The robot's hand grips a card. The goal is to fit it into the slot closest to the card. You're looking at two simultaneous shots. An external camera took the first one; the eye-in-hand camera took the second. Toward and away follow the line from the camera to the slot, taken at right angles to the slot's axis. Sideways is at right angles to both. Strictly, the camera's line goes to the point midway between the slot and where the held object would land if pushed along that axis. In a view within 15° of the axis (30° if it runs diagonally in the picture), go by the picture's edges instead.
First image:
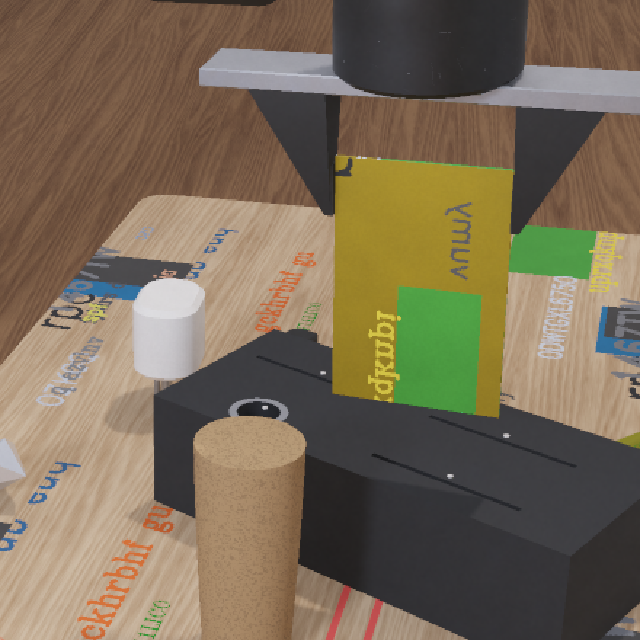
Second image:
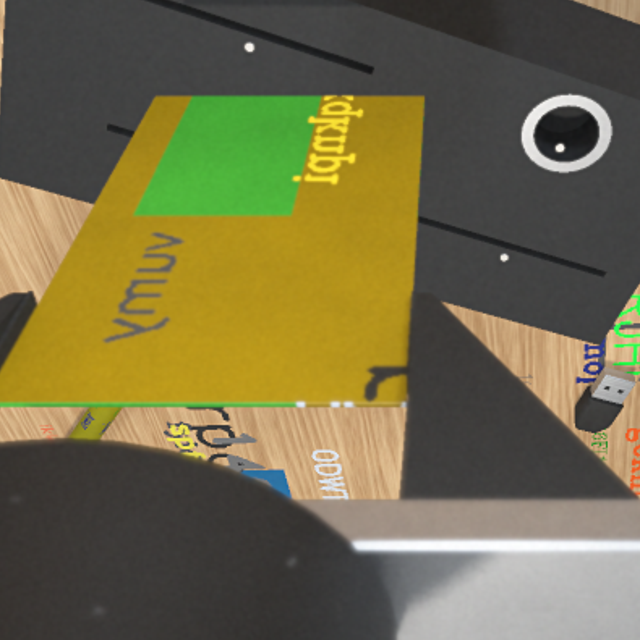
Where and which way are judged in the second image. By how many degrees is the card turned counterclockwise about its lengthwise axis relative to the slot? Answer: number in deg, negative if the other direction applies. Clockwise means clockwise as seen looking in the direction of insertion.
20
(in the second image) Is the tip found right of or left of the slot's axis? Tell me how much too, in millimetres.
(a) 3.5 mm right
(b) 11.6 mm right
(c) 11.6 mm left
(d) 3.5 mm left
b
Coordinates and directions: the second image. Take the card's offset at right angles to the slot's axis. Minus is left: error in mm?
11.6 mm
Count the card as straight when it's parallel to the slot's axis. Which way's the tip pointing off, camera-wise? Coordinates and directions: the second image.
Away from the camera.
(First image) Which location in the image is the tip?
(413,405)
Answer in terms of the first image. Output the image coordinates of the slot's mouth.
(443,481)
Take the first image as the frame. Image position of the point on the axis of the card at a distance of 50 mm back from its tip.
(419,268)
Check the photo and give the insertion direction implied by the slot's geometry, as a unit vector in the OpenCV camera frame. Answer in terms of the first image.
[0.06, 0.91, 0.41]
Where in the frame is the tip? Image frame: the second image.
(290,97)
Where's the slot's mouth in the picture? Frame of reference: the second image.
(253,31)
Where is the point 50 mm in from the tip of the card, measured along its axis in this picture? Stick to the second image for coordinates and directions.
(245,242)
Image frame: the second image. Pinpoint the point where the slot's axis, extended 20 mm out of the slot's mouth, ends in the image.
(235,74)
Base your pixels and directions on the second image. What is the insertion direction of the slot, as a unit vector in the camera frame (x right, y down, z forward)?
[0.01, -0.63, 0.77]
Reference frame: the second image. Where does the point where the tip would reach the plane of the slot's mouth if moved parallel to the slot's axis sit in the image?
(307,42)
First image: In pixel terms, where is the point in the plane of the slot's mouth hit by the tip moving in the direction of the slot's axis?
(409,471)
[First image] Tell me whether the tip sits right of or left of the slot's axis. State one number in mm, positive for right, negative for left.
-11.1
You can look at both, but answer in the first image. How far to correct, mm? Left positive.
-11.1 mm
